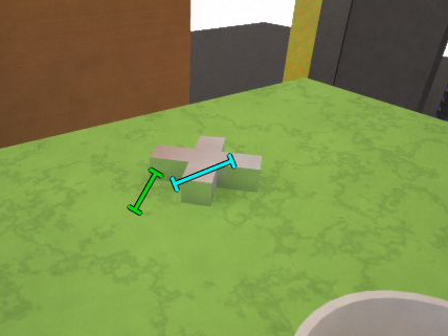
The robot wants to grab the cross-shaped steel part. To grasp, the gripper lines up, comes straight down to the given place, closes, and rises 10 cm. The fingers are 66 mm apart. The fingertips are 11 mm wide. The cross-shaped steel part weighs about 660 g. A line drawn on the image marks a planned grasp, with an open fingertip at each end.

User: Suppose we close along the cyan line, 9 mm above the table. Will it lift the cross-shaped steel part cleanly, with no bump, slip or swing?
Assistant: Yes.
